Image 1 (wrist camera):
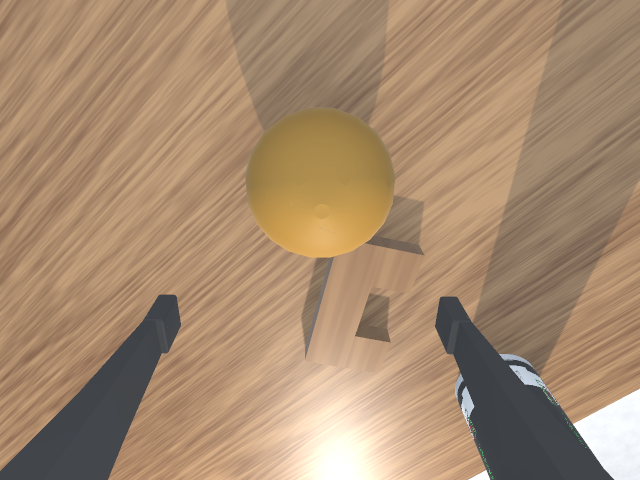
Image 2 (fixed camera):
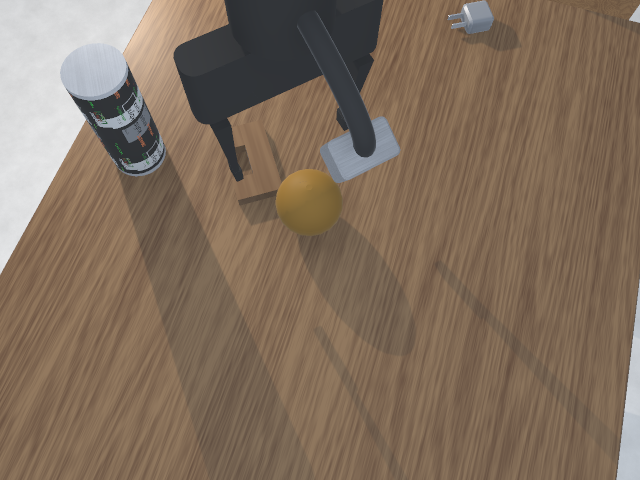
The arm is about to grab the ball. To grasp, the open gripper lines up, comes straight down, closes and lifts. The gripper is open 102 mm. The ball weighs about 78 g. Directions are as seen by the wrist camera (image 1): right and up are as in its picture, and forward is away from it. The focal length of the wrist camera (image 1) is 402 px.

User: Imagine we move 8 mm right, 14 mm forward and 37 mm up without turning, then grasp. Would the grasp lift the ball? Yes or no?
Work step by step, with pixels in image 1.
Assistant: Open fingertips: [209, 218] and [446, 221]
Their height above the table: 36 mm
Way in: clear.
The fingers overlap it by 25 mm from their tips.
Width at the pads: 58 mm
Once gripped, the pads press on it about 20° from head-on.
Weight: about 78 g
Center of mass: [320, 184], 14 mm horizontally from the middle of where it's gripped
The pads can hold that.
Answer: Yes

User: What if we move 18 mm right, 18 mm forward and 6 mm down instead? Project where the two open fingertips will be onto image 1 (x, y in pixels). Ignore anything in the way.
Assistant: [235, 317] and [465, 318]

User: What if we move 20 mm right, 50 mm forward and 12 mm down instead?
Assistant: [251, 317] and [447, 317]

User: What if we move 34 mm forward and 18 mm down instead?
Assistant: [204, 336] and [416, 337]

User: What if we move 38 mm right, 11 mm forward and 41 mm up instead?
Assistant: [277, 209] and [517, 211]
